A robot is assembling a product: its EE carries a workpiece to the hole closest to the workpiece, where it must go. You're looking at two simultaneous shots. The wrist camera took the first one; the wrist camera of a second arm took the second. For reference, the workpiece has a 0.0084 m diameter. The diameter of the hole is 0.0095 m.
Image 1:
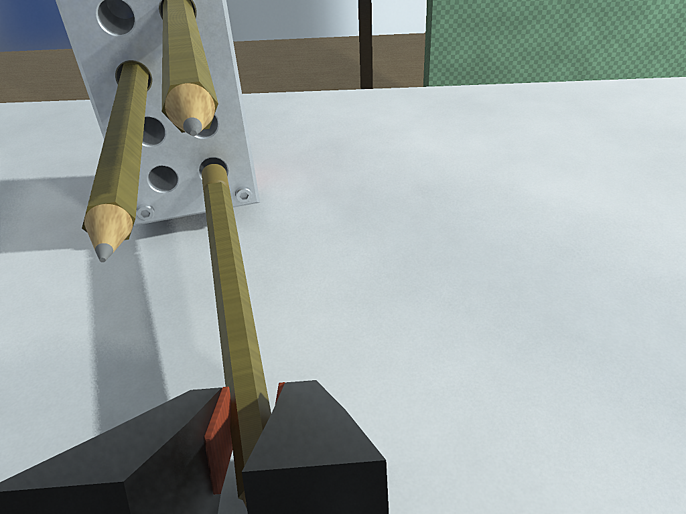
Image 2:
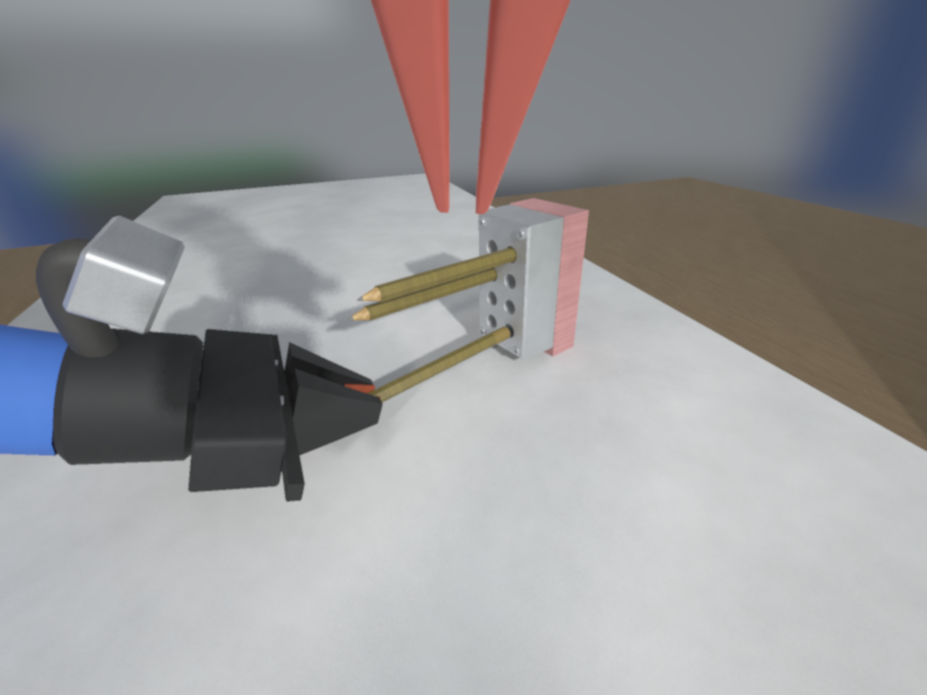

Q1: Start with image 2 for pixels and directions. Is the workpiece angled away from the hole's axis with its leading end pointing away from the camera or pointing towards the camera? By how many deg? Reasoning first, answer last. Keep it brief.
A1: If it were straight, the workpiece would be seen about 54° from end-on
It's seen about 58° from end-on
Its tail end leans 58 - 54 = 4° away from the camera, so its leading end points towards the camera
So: Towards, 4 deg
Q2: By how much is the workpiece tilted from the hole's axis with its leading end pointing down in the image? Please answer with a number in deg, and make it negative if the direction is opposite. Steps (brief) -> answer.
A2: Leading end at [506, 331]
50 mm back along its center line: [442, 363]
If it were straight, that would be at [443, 358]
The difference has a component of 5.3 px down in the image
At about 1.7 px/mm, that's 5.3 / 1.7 = 3.1 mm
Its tail end leans asin(3.1 / 50) = 4° that way, so its leading end points up in the image
So: -4
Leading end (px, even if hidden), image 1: [213, 173]
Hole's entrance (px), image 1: [213, 170]
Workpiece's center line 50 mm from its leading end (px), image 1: [227, 266]
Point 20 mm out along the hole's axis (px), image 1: [218, 197]
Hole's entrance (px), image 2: [508, 330]
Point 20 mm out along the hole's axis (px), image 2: [484, 340]
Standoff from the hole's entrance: 1.6 mm
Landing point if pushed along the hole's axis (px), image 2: [508, 331]
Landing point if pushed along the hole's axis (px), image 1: [213, 171]
